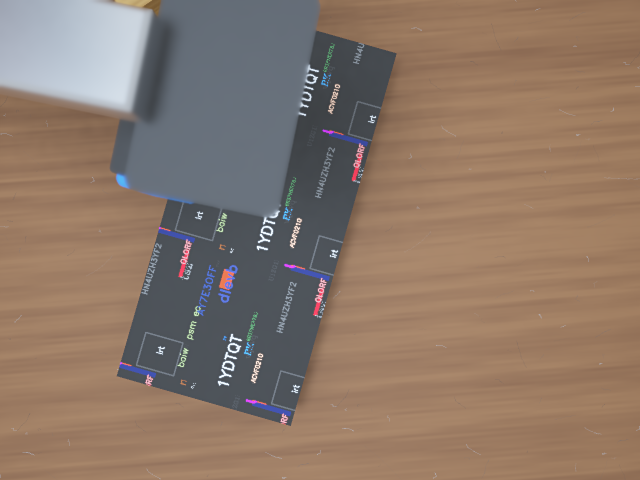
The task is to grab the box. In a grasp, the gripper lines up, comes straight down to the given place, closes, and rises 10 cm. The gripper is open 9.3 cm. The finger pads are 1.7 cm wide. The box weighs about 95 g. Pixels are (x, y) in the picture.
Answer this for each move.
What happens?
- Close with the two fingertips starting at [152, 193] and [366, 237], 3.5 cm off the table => The fingers miss it, and close on air.
